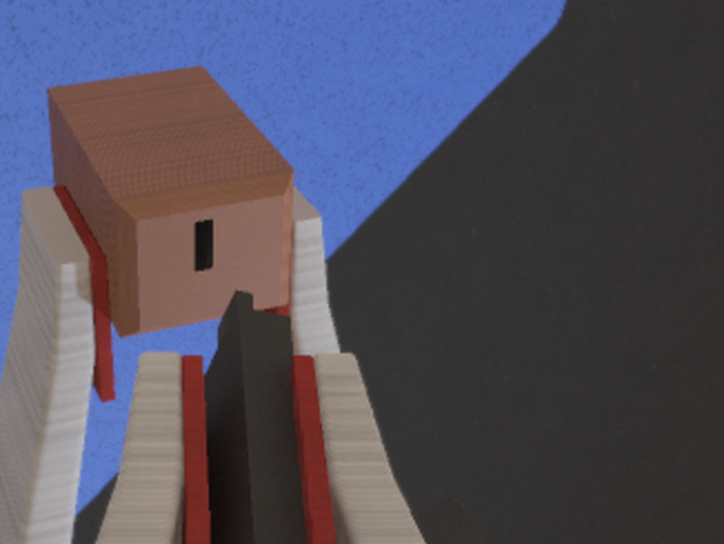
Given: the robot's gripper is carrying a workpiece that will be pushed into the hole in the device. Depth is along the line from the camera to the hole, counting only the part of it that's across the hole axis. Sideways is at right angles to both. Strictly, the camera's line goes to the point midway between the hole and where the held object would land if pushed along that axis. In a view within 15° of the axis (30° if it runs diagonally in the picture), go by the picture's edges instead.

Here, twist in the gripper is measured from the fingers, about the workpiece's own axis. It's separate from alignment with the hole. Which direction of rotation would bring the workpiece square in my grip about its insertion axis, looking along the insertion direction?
Counterclockwise
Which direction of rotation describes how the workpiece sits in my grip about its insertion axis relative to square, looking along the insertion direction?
Clockwise
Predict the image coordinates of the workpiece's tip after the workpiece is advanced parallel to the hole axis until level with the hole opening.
(199, 258)
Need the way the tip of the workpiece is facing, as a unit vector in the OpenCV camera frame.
[-0.01, -0.71, 0.71]
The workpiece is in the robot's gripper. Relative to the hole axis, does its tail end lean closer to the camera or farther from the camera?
Farther
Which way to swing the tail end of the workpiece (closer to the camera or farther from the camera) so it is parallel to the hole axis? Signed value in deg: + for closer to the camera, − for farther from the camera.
2
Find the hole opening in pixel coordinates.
(203, 245)
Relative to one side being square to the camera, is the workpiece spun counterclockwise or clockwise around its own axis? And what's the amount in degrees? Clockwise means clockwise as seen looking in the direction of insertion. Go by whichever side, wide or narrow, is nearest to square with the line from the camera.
Clockwise, 22°
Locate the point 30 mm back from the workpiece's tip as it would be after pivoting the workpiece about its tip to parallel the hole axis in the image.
(337, 466)
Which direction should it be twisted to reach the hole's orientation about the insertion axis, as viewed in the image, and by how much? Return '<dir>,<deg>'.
counterclockwise,16
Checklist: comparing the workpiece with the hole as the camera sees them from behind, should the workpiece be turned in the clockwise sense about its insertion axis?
No
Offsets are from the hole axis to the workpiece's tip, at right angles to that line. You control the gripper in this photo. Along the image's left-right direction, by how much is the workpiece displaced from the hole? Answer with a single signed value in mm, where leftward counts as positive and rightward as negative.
+1.3 mm
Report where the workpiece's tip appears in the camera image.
(234, 310)
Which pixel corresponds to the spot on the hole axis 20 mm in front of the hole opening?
(260, 329)
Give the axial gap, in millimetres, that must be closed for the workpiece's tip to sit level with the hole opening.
12.8 mm
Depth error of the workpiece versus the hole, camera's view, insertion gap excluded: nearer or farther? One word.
farther
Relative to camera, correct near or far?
Near
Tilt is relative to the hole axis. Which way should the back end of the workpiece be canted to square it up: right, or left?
It should be canted right.
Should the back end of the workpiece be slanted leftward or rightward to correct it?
It should be slanted rightward.
